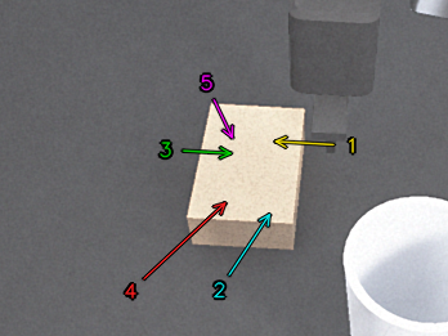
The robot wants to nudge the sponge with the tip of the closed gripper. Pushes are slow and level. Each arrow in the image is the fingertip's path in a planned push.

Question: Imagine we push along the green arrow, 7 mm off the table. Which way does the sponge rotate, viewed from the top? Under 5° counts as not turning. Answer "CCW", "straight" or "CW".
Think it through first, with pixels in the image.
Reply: The push goes from (183, 150) to (230, 153).
In the image, it goes mostly right.
The center of mass is at (250, 173). Projected to the push's height, it's at (251, 180).
The push's line passes above the center of mass.
Pushing right, above the center of mass, turns it clockwise.
Answer: CW
